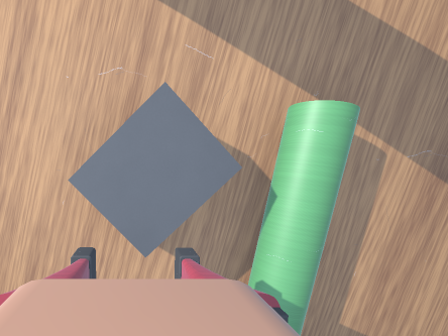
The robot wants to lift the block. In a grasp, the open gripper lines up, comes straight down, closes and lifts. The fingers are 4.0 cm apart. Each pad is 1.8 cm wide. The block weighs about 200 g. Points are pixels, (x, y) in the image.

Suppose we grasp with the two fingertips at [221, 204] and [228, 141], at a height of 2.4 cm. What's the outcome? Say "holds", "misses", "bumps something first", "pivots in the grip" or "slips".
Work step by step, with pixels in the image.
Way in: clear.
The fingers overlap it by 2.4 cm from their tips.
They meet a corner or a slope.
That's too steep for friction to hold.
Answer: slips
